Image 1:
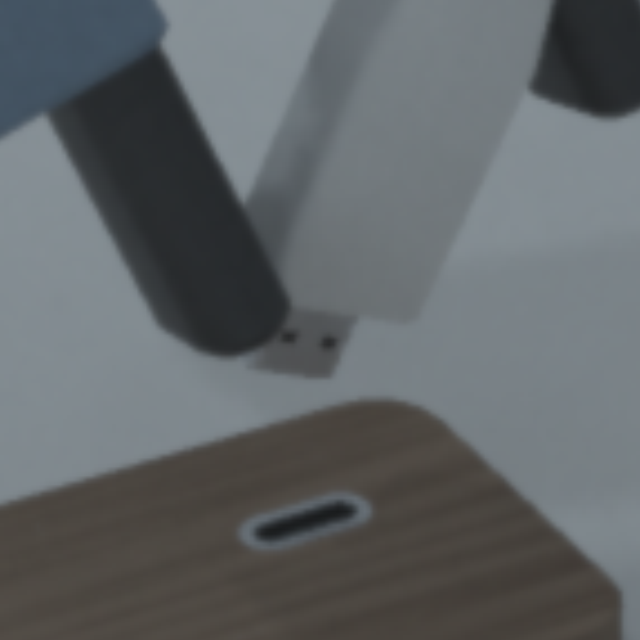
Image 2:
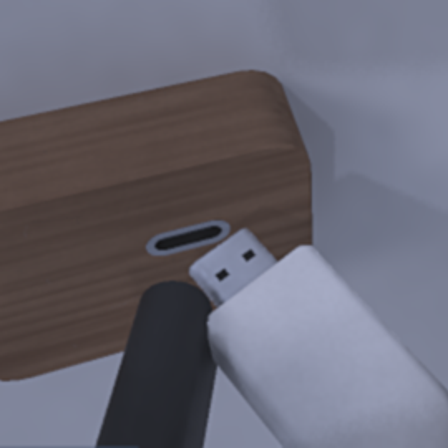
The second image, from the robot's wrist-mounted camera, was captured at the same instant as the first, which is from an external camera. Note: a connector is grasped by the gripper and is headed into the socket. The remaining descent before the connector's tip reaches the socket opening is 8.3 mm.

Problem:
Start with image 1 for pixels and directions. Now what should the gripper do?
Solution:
Swing the connector's rear end 24 degrees left and 6 degrees closer to the camera, pivoting on its tip. Move the connector 1.1 mm right and 8.5 mm closer to the camera. Then slide it straight in.
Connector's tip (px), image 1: (284, 368)
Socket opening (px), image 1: (305, 522)
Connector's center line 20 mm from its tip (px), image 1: (389, 136)
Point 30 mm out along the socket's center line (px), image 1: (292, 161)
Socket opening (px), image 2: (188, 237)
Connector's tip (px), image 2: (218, 249)
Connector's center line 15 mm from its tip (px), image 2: (303, 347)
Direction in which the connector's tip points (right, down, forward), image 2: [-0.67, -0.59, 0.44]
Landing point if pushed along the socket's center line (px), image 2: (203, 193)
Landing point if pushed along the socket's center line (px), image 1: (288, 461)
